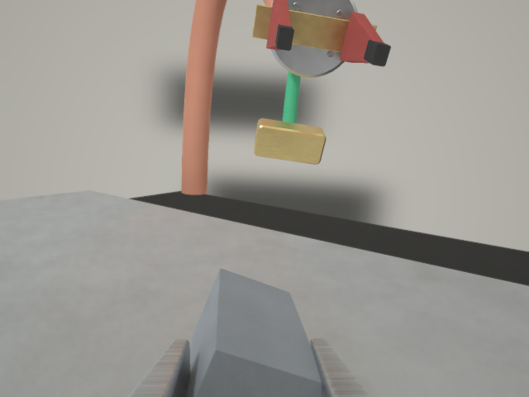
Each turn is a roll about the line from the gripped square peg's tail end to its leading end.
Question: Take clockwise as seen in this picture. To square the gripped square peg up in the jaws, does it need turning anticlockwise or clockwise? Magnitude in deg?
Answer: anticlockwise, 22 degrees
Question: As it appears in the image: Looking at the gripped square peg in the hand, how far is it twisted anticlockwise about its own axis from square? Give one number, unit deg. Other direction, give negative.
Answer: -22
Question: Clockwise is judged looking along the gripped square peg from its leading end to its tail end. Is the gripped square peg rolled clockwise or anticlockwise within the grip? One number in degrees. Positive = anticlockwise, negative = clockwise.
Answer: 22
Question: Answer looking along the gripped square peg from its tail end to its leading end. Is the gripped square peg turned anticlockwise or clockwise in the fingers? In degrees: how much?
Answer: clockwise, 22 degrees
